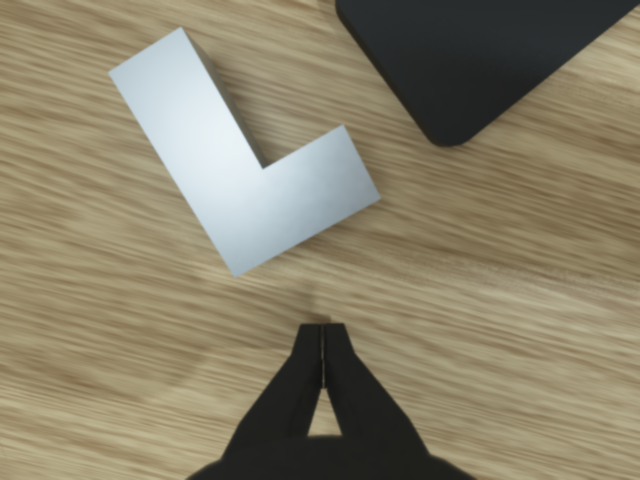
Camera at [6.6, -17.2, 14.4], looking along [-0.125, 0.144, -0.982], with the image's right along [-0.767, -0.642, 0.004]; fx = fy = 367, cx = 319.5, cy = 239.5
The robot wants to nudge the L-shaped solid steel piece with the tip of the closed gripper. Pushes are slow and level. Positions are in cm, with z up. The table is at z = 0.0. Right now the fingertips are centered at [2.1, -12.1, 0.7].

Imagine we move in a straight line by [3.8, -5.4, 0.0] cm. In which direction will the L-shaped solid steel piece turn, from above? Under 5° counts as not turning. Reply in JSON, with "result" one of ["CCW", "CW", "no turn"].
{"result": "CCW"}
